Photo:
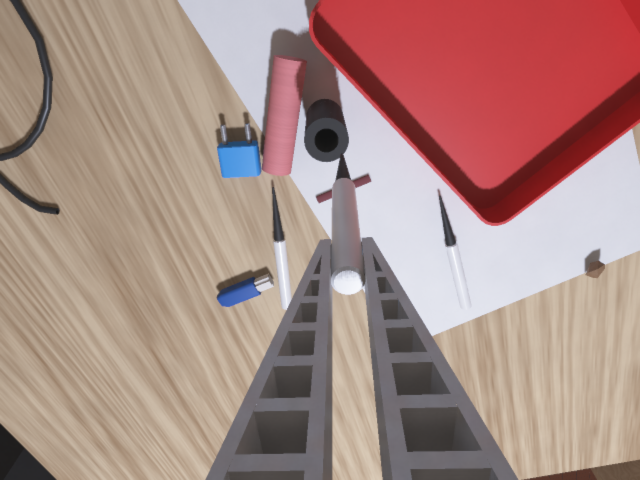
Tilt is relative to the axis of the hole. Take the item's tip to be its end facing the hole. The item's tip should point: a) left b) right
a
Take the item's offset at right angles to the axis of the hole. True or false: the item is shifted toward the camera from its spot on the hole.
True
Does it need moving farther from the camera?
Yes.
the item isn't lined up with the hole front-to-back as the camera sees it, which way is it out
forward, toward the camera
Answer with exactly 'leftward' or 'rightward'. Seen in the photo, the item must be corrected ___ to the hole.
leftward
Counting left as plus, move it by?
8.4 mm
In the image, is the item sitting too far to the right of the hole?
Yes
